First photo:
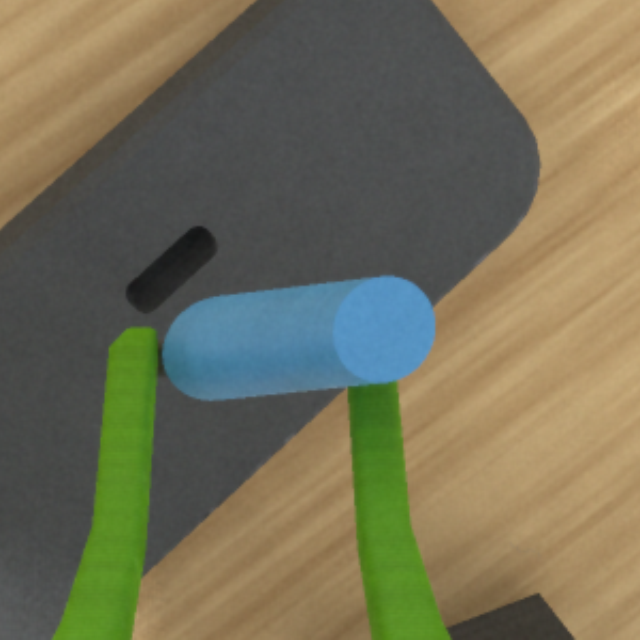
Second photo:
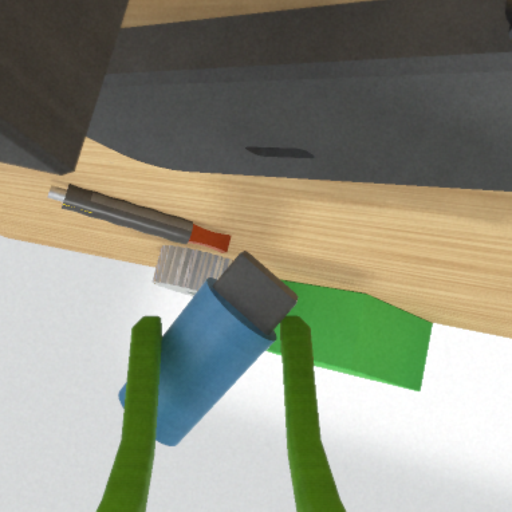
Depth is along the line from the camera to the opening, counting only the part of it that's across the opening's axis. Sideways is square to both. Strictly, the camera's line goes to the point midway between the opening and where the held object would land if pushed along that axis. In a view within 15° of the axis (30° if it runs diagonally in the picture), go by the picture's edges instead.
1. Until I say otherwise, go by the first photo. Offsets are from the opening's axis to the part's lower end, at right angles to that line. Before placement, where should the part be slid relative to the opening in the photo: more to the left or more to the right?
It should be slid more to the right.

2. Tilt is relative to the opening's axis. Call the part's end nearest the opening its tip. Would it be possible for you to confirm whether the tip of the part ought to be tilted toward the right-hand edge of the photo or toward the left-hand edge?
It ought to be tilted toward the right-hand edge.

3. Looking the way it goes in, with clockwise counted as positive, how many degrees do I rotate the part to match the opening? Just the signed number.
-38

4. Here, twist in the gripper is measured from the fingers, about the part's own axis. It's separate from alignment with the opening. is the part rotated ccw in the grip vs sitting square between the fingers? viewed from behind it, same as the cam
yes

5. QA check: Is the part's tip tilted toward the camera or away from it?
The tip is tilted 12° away from the camera.

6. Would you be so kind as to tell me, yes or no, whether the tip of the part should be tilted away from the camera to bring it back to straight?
No
